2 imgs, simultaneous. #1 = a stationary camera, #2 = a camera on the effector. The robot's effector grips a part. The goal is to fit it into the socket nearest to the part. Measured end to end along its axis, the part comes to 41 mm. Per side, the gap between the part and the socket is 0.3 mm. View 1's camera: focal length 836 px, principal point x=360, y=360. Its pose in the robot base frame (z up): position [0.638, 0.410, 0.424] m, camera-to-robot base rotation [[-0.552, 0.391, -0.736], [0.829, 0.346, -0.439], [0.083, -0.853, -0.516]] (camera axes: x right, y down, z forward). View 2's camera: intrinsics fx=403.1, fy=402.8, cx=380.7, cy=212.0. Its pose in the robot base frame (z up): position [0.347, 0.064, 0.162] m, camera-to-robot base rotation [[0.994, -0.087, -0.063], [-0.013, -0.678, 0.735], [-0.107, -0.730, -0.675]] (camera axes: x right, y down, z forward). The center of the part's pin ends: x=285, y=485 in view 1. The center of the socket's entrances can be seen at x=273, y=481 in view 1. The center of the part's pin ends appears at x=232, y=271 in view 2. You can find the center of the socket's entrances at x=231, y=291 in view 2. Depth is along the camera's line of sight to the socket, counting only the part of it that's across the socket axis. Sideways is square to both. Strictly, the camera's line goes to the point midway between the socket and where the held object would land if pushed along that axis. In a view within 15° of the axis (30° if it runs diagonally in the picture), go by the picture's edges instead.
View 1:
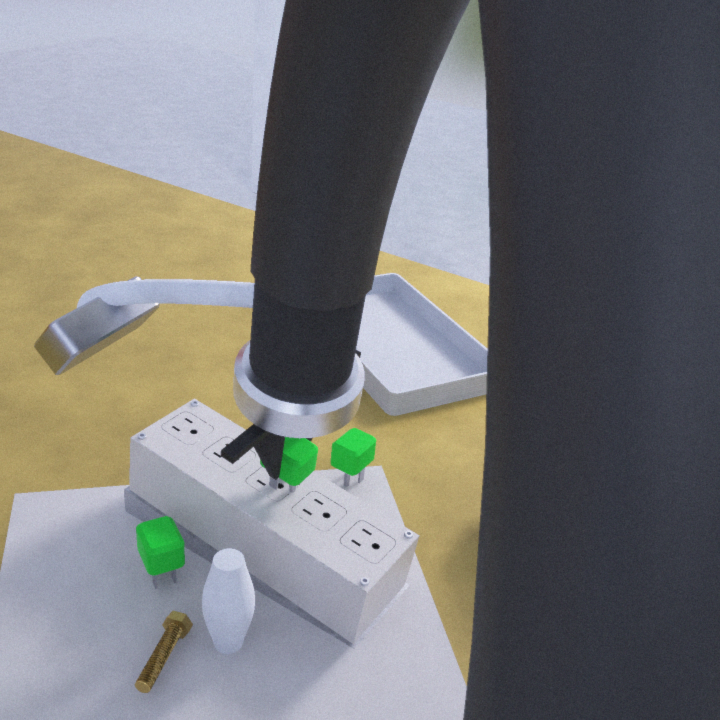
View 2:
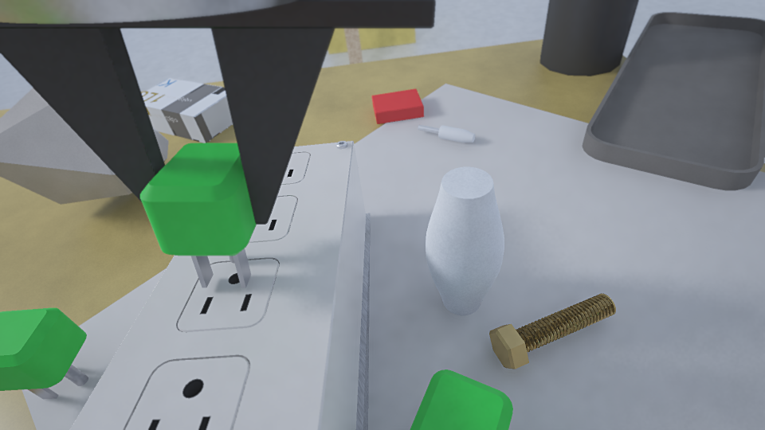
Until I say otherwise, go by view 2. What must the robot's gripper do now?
Swing the part's tail end 6 degrees to the left, pivoting on its tip. Shift the part 2.9 mm to the left and 8.4 mm nearer to the camera. Then slide it straight in.
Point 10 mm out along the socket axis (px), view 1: x=274, y=470
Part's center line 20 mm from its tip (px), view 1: x=287, y=465
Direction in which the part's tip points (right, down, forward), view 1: [-0.14, 0.75, 0.65]
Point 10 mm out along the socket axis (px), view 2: x=220, y=269
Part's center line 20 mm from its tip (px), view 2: x=218, y=223
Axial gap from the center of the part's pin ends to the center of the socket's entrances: 0.8 mm
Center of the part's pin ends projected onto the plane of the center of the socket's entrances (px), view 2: x=232, y=272
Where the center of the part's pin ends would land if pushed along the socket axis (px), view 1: x=285, y=486
